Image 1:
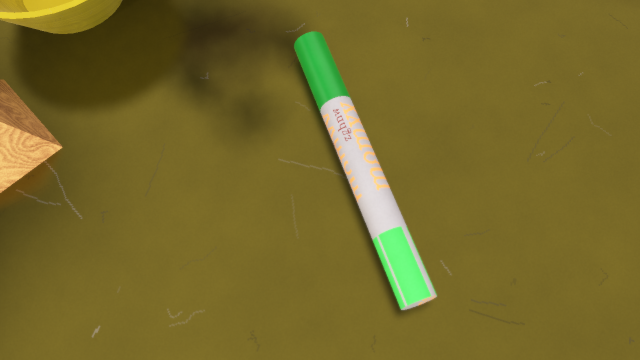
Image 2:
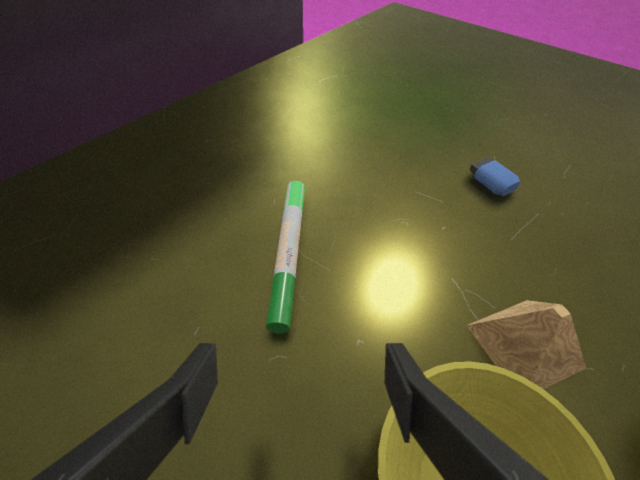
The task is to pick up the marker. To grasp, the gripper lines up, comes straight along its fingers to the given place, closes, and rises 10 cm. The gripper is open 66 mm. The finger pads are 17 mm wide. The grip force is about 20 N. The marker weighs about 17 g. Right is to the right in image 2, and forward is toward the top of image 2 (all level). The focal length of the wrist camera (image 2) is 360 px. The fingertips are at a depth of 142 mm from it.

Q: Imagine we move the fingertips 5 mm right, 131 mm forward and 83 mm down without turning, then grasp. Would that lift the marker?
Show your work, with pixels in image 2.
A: Open fingertips: (274, 241) and (356, 242)
Their height above the table: 7 mm
Way in: clear.
The fingers overlap it by 24 mm from their tips.
Width at the pads: 15 mm
Once gripped, the pads press on it head-on.
Weight: about 17 g
Center of mass: (288, 247)
The pads can hold that.
Answer: Yes
